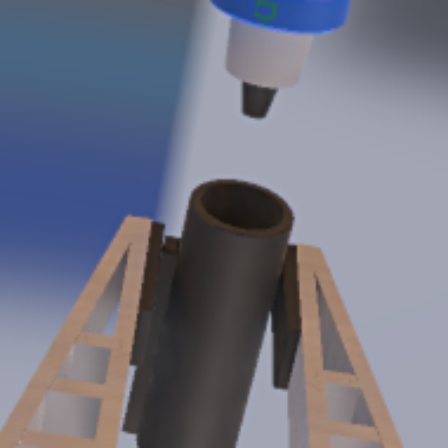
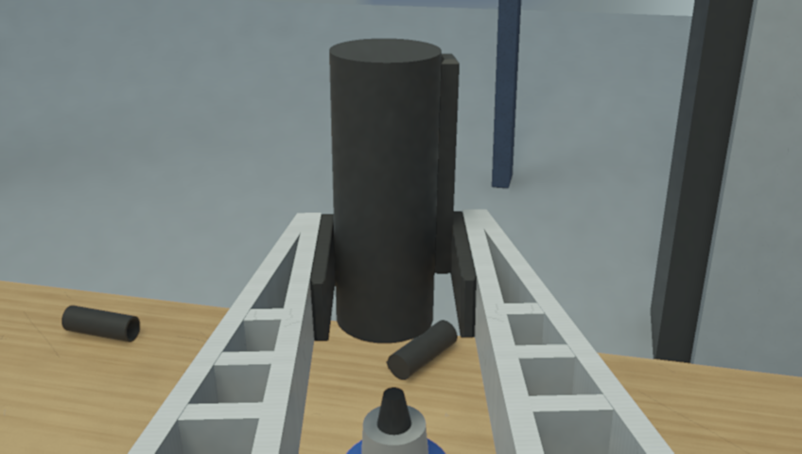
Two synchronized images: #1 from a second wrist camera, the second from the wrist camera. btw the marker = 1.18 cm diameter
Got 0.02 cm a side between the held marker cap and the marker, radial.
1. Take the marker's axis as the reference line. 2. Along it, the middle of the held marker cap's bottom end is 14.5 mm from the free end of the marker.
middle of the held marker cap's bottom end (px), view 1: [242, 206]
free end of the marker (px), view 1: [254, 113]
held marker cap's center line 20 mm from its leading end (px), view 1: [214, 323]
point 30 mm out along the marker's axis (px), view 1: [215, 300]
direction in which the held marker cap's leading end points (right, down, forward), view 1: [0.21, -0.93, -0.31]
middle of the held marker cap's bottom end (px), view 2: [384, 318]
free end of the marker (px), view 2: [393, 393]
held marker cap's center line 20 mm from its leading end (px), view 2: [385, 200]
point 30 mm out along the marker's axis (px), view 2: [389, 230]
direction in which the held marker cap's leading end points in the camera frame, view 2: [-0.01, 0.91, 0.41]
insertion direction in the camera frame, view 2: [0.01, 0.89, 0.45]
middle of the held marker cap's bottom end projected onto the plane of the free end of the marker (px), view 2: [386, 392]
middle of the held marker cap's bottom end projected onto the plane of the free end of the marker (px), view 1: [261, 113]
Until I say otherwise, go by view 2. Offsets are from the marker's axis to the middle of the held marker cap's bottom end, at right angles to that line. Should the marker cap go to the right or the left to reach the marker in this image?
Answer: The right
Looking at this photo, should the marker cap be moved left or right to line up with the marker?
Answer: It should be moved right.
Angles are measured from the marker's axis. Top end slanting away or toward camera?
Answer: away
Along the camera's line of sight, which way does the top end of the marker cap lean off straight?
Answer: Away from the camera
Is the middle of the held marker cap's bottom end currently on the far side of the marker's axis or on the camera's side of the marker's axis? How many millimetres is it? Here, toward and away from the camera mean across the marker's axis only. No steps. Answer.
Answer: 0 mm
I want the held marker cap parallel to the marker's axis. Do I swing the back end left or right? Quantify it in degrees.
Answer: 1.5 degrees left
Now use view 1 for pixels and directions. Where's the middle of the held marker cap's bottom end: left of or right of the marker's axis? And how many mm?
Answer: 1 mm right
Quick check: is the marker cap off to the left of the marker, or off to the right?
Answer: It's off to the right.
